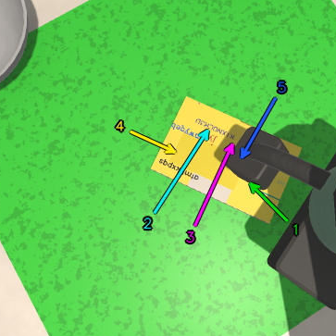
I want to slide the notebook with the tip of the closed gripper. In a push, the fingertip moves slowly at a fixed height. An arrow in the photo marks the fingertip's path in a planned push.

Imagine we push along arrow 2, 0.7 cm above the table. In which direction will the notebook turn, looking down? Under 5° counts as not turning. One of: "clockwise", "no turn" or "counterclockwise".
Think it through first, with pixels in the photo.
The push goes from (154, 212) to (207, 131).
In the photo, it goes mostly up.
The center of mass is at (226, 159).
The push's line passes left of the center of mass.
Pushing up, left of the center of mass, turns it clockwise.
Answer: clockwise
